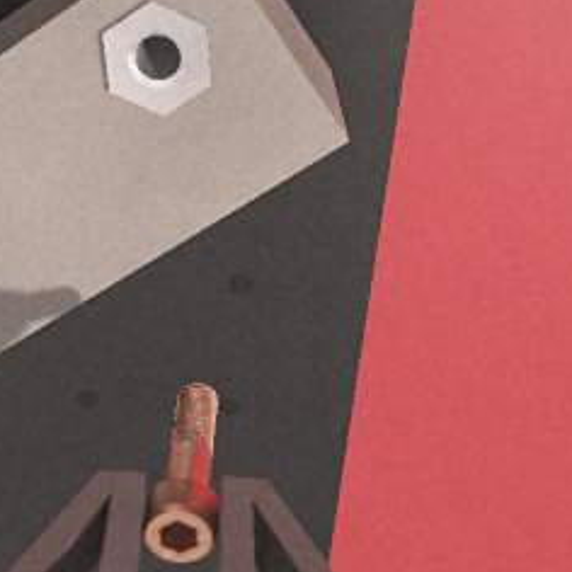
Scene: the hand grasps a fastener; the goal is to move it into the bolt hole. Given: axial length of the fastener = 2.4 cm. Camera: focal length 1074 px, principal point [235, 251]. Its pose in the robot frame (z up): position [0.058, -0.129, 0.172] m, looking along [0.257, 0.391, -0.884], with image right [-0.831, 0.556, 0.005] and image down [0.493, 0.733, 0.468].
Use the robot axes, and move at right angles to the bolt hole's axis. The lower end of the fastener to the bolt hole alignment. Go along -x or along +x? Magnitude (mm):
-x, 13.5 mm
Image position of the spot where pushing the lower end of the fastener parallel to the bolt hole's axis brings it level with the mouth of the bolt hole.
[203, 273]
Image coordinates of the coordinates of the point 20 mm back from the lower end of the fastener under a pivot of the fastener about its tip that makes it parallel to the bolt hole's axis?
[193, 510]
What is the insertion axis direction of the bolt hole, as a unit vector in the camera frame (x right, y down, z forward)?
[0.00, -0.47, 0.88]
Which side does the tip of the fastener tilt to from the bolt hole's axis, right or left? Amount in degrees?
Right, 3°
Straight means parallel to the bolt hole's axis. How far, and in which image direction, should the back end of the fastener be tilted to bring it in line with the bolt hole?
3° to the right
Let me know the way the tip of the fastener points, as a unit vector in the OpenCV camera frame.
[0.05, -0.45, 0.89]
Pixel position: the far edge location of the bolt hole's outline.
[155, 82]
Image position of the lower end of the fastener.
[198, 399]
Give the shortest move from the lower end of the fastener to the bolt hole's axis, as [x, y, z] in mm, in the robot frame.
[-13.5, -30.4, 0.0]
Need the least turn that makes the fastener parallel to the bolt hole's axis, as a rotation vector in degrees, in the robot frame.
[-2, -2, 0]
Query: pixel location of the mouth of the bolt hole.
[157, 59]
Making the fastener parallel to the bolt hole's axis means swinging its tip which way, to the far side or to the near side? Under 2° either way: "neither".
neither
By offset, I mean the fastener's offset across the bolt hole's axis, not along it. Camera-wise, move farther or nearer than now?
Nearer
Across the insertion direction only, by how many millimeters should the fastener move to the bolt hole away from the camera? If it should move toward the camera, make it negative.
-31.9 mm
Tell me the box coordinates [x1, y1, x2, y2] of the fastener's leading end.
[178, 382, 217, 415]
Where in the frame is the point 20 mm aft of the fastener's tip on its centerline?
[182, 507]
